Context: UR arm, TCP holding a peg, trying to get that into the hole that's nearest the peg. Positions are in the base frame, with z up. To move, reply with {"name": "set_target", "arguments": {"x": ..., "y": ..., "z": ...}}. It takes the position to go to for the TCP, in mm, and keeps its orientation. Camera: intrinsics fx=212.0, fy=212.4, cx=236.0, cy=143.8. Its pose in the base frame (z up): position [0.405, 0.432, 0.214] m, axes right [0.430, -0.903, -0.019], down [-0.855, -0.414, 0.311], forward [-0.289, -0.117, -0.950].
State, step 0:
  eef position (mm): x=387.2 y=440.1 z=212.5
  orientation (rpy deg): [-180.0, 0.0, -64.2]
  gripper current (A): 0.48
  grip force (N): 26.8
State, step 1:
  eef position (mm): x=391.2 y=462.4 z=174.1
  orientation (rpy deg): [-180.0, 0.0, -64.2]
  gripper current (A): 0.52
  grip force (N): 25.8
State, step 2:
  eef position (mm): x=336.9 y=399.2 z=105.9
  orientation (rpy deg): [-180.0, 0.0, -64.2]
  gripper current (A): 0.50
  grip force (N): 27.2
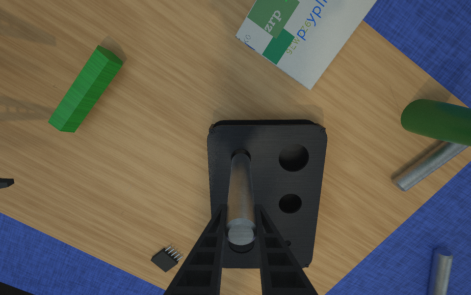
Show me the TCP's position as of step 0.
x=387.2 y=440.1 z=212.5
